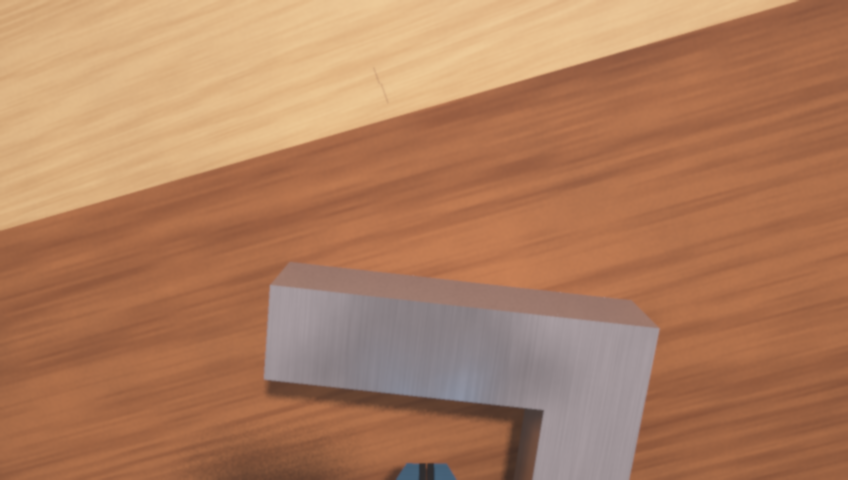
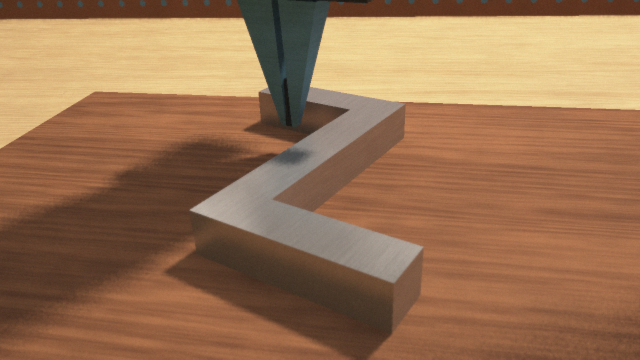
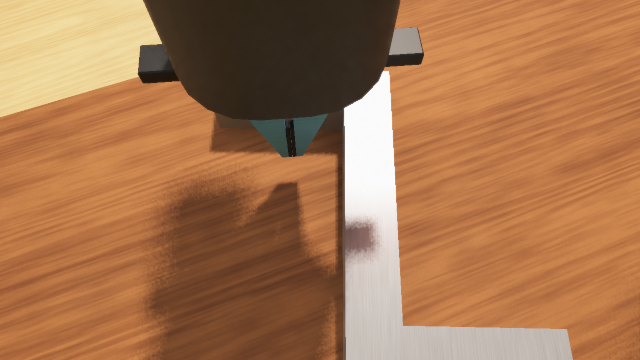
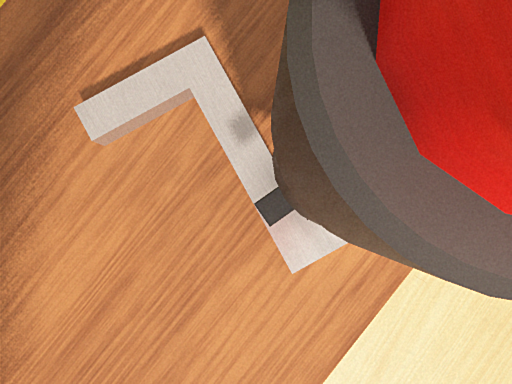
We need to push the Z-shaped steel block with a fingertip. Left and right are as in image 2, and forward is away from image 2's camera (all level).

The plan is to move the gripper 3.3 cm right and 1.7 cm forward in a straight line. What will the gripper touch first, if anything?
The Z-shaped steel block
